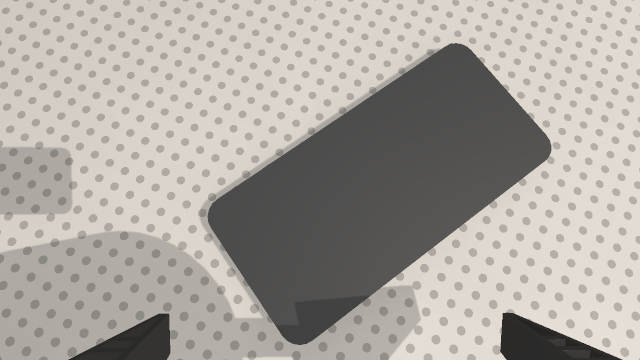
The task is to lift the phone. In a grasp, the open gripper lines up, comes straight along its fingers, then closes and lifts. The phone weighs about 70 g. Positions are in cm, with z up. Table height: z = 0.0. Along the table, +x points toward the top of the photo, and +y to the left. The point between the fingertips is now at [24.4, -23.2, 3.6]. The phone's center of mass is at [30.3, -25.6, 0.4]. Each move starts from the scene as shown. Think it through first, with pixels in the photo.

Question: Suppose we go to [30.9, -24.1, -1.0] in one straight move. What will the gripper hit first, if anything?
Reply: Path of the gripper's tip: [337, 332] to [346, 174]
Height above the table: 3.6 cm to -1.0 cm
After 4.8 cm, a finger hits the phone at [211, 229].
Answer: The phone

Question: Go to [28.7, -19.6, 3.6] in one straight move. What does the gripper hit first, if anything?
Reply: Path of the gripper's tip: [337, 332] to [233, 204]
Height above the table: 3.6 cm to 3.6 cm
Nothing is in the way.
Answer: Nothing

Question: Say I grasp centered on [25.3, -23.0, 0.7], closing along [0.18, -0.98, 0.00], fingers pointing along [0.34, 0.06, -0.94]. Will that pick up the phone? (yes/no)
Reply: Open fingertips: [191, 324] and [455, 274]
Their height above the table: 0.7 cm
Way in: clear.
The fingers overlap it by 0.5 cm from their tips.
They meet a corner or a slope.
That's too steep for friction to hold.
Answer: no
